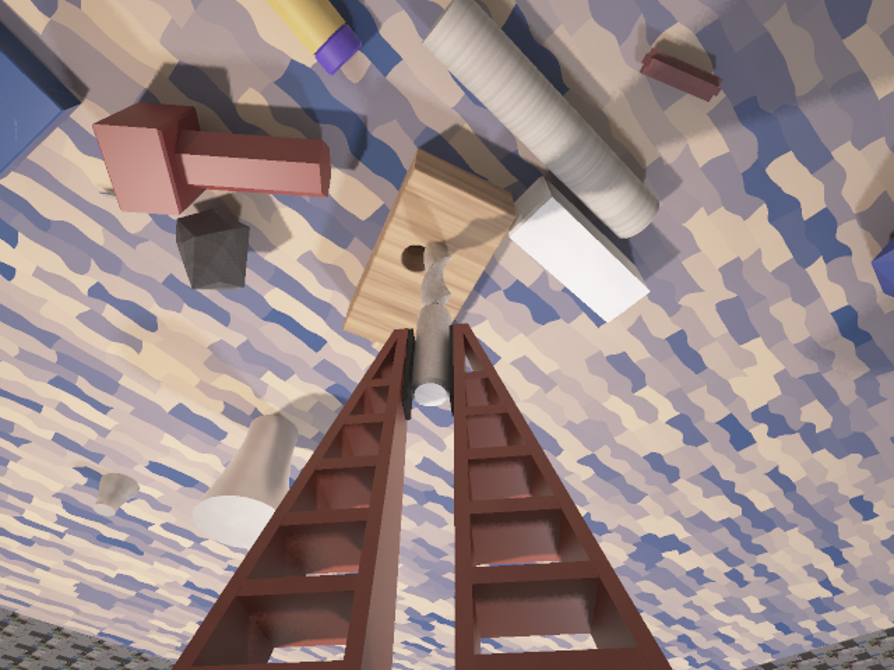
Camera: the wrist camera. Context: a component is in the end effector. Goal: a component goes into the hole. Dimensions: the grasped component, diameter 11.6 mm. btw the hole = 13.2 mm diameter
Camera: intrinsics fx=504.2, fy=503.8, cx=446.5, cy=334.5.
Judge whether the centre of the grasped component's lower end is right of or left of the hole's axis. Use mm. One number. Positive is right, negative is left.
9
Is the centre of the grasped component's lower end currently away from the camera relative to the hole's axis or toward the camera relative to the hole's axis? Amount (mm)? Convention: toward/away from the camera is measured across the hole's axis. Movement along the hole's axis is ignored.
5 mm toward
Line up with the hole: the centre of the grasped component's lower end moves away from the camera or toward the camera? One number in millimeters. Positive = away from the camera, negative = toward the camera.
5
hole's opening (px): x=416, y=258
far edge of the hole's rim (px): x=415, y=271
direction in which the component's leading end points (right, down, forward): [0.01, -0.60, 0.80]
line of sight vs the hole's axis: 28.8°
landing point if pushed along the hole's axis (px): x=437, y=250
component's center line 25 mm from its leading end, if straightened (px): x=436, y=280
